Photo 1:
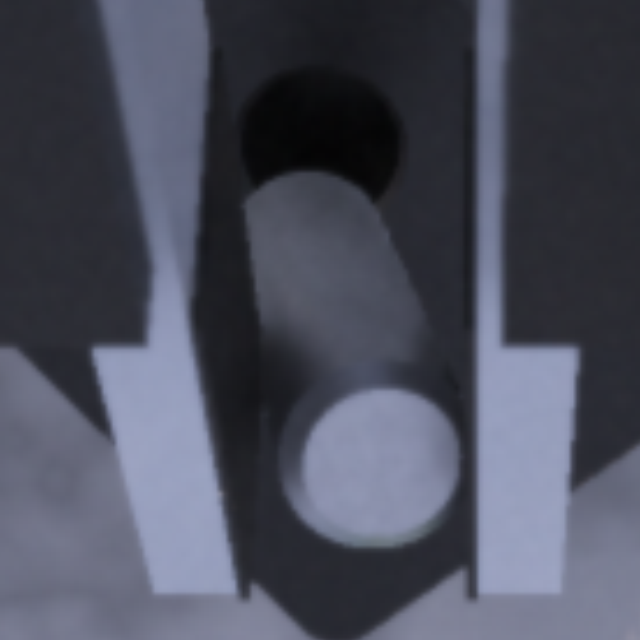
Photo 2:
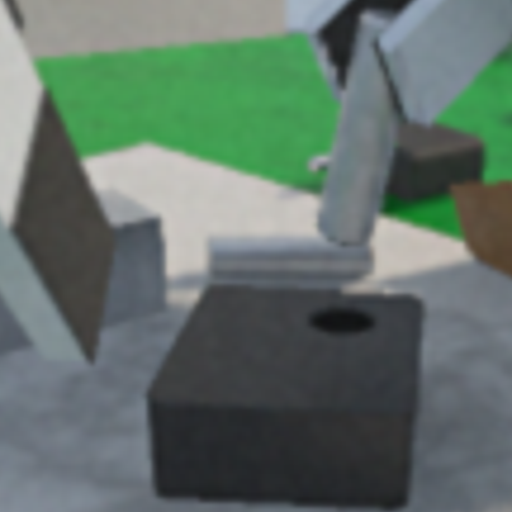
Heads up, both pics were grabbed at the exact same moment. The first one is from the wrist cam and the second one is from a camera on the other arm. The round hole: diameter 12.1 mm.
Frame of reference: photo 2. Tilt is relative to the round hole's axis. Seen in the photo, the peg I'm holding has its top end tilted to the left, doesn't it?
No

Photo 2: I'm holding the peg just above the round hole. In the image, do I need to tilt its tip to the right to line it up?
Yes

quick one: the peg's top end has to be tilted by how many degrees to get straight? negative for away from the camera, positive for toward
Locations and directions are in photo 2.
-2°

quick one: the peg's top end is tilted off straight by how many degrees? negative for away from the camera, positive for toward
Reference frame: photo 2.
+2°

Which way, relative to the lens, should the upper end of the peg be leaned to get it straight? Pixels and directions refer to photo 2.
Away from the lens
